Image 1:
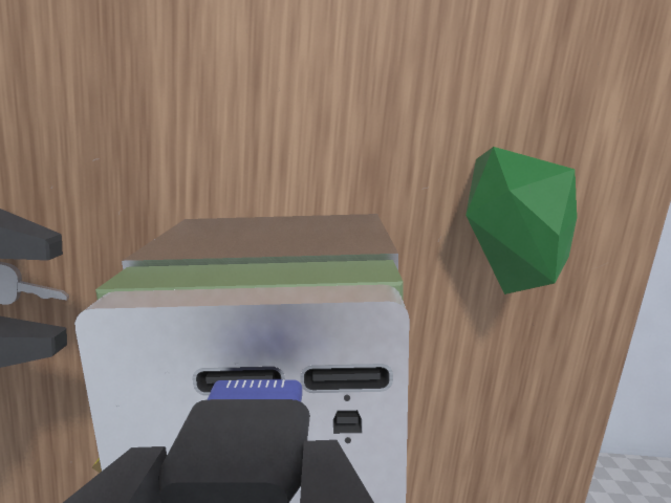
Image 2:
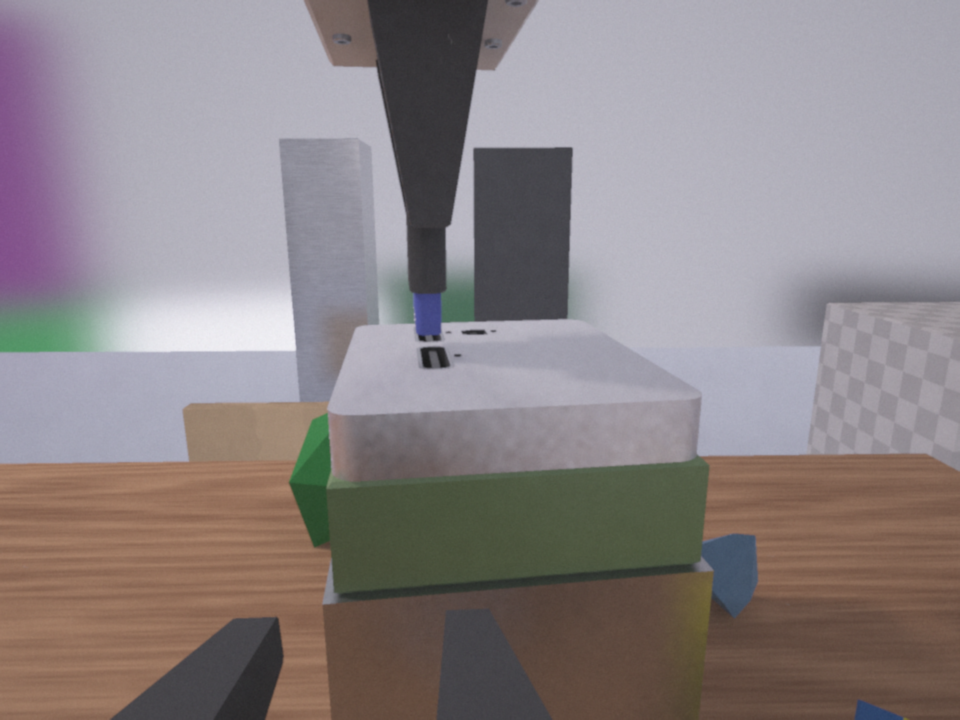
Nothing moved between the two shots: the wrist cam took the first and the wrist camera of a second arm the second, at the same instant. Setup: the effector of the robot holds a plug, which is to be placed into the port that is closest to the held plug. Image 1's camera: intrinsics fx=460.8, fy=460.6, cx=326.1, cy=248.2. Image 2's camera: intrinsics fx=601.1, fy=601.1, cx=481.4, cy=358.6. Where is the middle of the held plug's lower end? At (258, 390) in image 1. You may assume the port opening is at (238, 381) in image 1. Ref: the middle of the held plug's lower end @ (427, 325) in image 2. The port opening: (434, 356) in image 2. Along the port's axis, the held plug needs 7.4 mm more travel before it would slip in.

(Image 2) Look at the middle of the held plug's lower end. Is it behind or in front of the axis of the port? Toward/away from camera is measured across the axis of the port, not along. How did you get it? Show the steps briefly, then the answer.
Image 2: leading end at (427, 325), port at (434, 356)
Image 1: leading end at (258, 390), port at (238, 381)
Let g be the gap along the axis, d the offset away from image 2's camera, and s the offset to the right in image 2
s ≈ -1.8 mm
In image 2 it looks 8.8 mm out along the axis: 0.97 g + 0.24 d = 8.8
In image 1 it looks 5.9 mm across the axis (right is positive): 0.95 d + 0.32 s = 5.9
Solving: g = 7.4 mm, d = 6.8 mm
Final answer: behind

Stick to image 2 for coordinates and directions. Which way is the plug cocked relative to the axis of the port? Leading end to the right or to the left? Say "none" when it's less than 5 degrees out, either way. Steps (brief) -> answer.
Leading end at (427, 325)
20 mm back along its center line: (425, 252)
If it were straight, that would be at (425, 252)
The difference has a component of 0.2 px to the right
At about 3.72 px/mm, that's 0.2 / 3.72 = 0.1 mm
Its rear end leans asin(0.1 / 20) = 0° that way
Final answer: none

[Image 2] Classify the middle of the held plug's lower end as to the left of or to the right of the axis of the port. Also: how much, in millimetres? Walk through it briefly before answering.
Leading end at (427, 325), port at (434, 356)
Gap along the axis ≈ 7.4 mm
Pushed straight in, it lands at (427, 351)
Its miss has a component of 6.4 px to the left
Scale that way ≈ 3.64 px/mm
Offset = 6.4 / 3.64 = 1.8 mm
Final answer: left, 1.8 mm
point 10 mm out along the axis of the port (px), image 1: (232, 400)
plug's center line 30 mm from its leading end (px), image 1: (233, 468)
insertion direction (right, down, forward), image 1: [0.01, -0.26, 0.97]
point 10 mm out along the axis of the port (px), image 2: (433, 320)
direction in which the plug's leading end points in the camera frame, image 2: [0.00, 0.96, 0.27]
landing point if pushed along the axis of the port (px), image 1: (261, 376)
